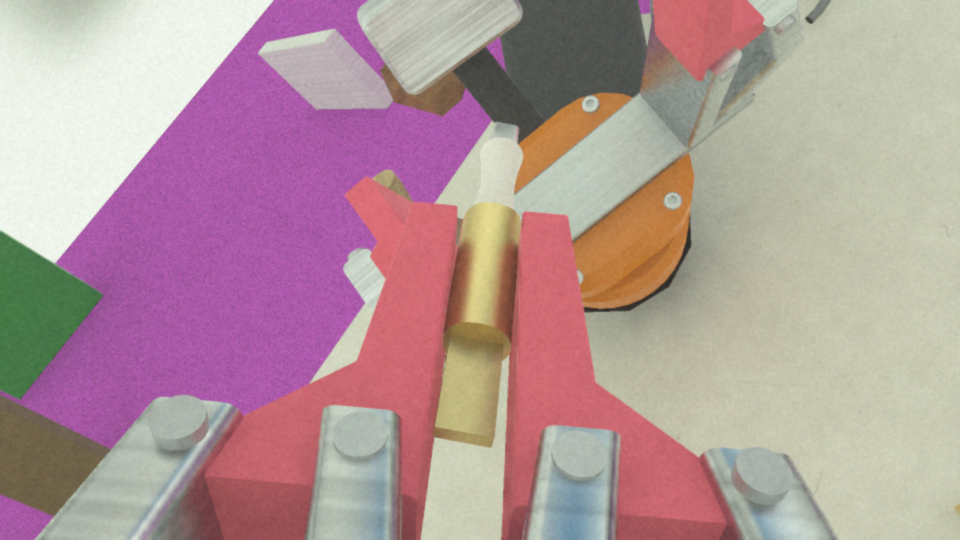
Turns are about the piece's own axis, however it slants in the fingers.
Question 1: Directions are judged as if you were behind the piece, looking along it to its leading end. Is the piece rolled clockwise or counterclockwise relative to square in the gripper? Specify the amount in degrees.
Clockwise, 6°
